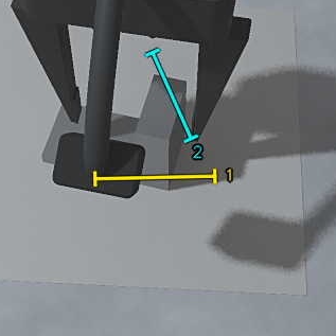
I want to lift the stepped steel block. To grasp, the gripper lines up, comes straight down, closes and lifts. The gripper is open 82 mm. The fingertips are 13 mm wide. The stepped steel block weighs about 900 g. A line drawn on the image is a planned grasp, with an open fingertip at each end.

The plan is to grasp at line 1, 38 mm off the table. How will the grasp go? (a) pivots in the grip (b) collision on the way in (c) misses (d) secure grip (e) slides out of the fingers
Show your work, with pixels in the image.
Open fingertips: [95, 178] and [214, 176]
Way in: clear.
Between the pads: nothing. They close 3 mm to the side of it.
Answer: c
